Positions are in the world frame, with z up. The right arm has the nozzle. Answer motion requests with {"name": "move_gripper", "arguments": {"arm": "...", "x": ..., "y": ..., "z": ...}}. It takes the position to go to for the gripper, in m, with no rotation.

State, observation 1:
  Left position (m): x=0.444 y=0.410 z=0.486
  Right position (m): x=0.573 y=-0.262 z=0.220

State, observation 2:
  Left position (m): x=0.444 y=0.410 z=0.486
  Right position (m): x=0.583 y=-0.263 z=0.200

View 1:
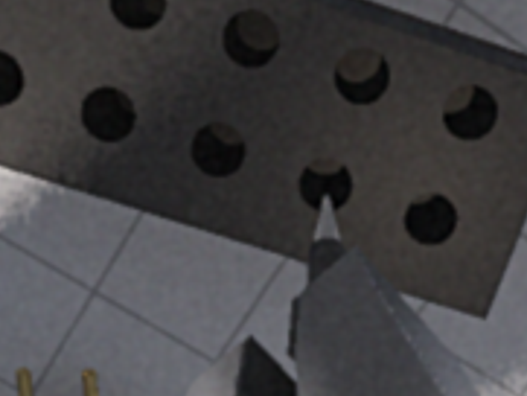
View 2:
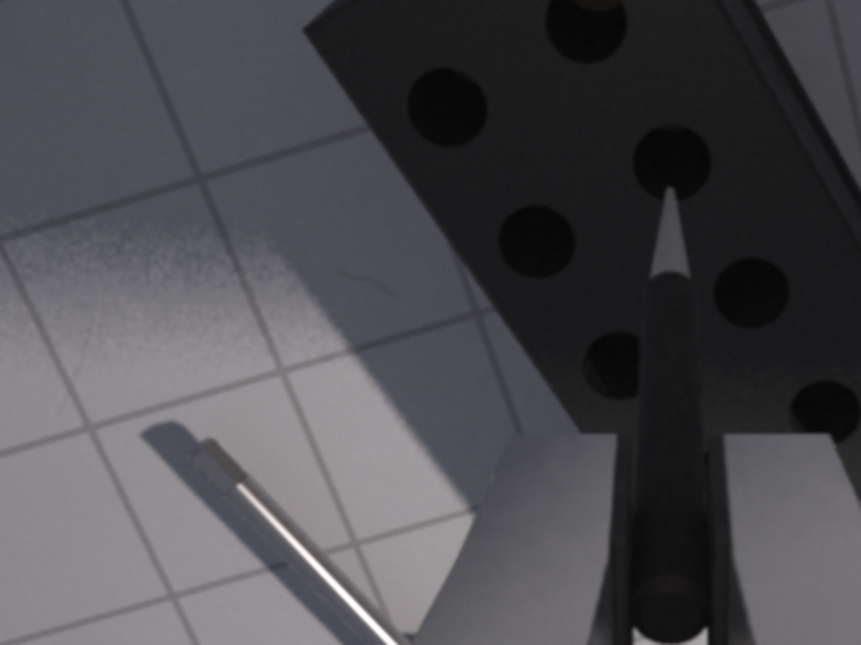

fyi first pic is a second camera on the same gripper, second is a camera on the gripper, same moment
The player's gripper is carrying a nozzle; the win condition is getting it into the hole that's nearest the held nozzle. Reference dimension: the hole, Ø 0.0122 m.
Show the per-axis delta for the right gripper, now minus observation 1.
x=0.010 y=-0.001 z=-0.020

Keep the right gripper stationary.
{"name": "move_gripper", "arguments": {"arm": "right", "x": 0.583, "y": -0.263, "z": 0.200}}
